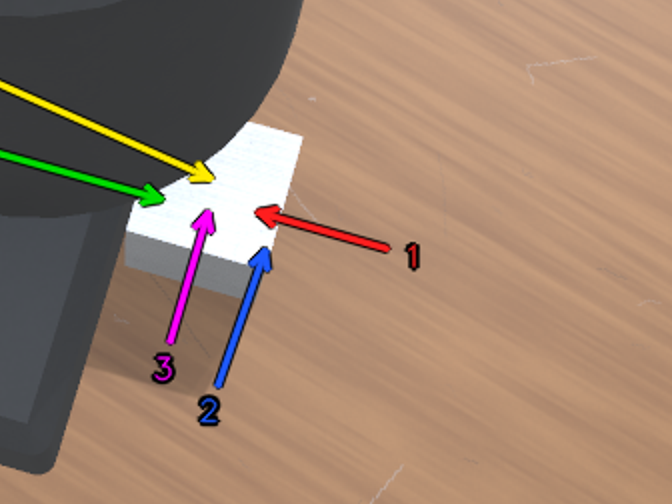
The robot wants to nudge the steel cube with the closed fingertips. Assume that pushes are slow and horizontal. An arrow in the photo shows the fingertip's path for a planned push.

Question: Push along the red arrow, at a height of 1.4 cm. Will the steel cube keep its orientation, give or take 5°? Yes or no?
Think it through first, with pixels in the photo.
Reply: The push goes from (386, 248) to (259, 212).
In the photo, it goes mostly left.
The center of mass is at (211, 203).
The push's line passes through the center of mass.
Pushing left, through the center of mass, slides it with almost no turn.
Answer: Yes
